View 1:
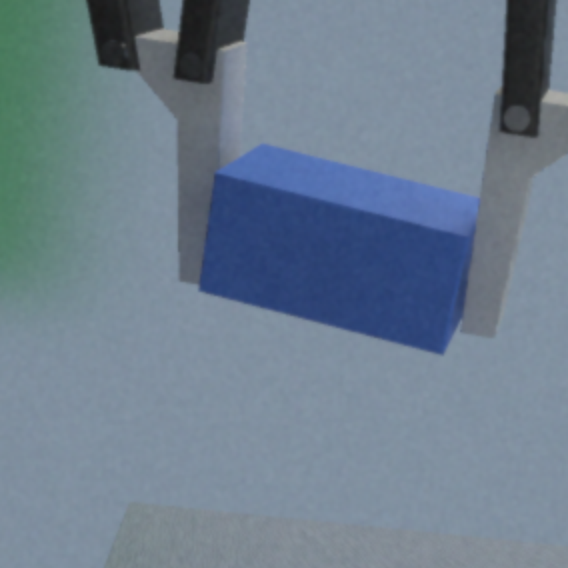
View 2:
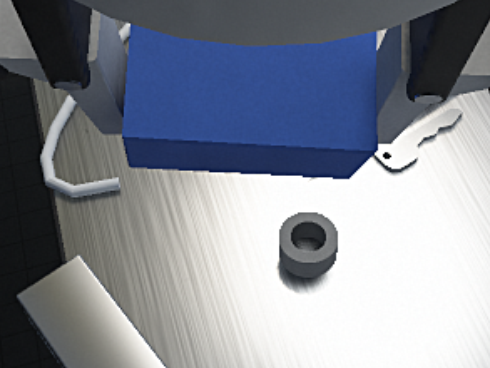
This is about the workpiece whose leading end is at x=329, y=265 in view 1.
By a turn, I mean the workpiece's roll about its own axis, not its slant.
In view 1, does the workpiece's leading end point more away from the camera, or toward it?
toward

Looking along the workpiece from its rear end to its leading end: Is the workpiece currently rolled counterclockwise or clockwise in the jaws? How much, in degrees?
counterclockwise, 5°
